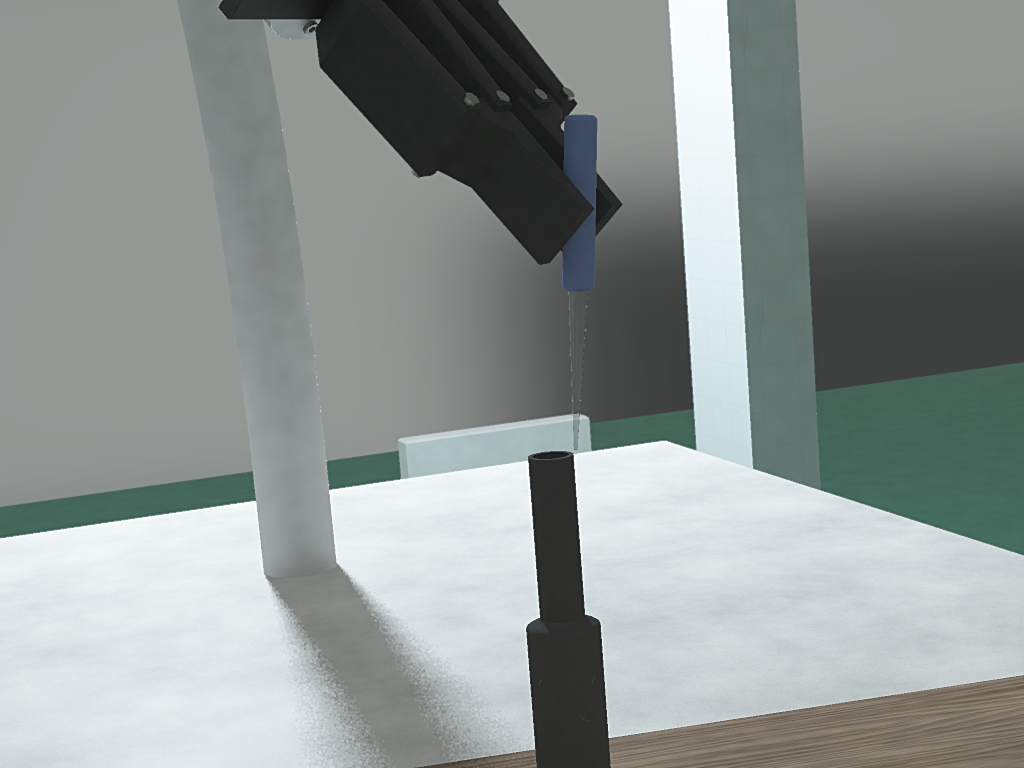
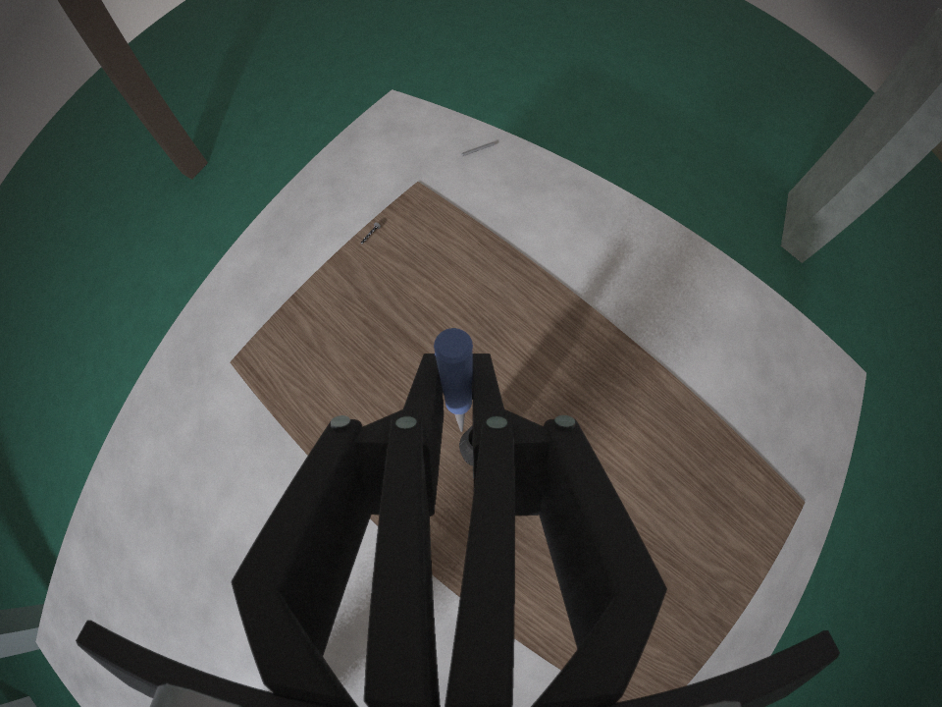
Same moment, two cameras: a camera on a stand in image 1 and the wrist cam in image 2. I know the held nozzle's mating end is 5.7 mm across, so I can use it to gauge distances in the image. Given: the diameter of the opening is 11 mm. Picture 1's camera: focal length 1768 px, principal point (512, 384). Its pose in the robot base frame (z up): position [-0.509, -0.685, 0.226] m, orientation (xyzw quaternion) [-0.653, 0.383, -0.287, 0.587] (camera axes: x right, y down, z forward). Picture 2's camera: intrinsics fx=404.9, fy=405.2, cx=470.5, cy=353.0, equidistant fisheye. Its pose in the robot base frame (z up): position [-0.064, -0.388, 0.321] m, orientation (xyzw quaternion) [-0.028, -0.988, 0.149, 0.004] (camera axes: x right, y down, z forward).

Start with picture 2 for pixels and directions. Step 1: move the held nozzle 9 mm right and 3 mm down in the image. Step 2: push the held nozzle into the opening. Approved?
No. Tilt the held nozzle's back end 6 deg down in the image, pivoting on its tip. Then make that move, and push it straight in.
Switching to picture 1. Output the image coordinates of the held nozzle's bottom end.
(575, 449)
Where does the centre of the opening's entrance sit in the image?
(550, 455)
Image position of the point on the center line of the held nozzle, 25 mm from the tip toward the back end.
(576, 368)
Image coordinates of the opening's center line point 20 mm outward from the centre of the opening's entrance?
(545, 389)
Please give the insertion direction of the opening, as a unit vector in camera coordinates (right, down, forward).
[0.08, 0.99, 0.15]
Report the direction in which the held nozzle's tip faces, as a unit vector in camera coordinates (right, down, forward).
[-0.01, 0.98, 0.21]
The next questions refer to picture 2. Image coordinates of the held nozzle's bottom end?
(461, 430)
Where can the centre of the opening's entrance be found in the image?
(479, 437)
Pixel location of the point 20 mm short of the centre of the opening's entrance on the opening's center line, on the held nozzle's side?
(480, 433)
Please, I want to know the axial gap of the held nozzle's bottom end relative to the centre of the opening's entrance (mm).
0
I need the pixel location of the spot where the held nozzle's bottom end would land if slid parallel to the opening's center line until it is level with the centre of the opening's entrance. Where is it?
(461, 430)
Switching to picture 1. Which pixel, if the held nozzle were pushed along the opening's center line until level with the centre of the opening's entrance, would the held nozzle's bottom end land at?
(575, 450)
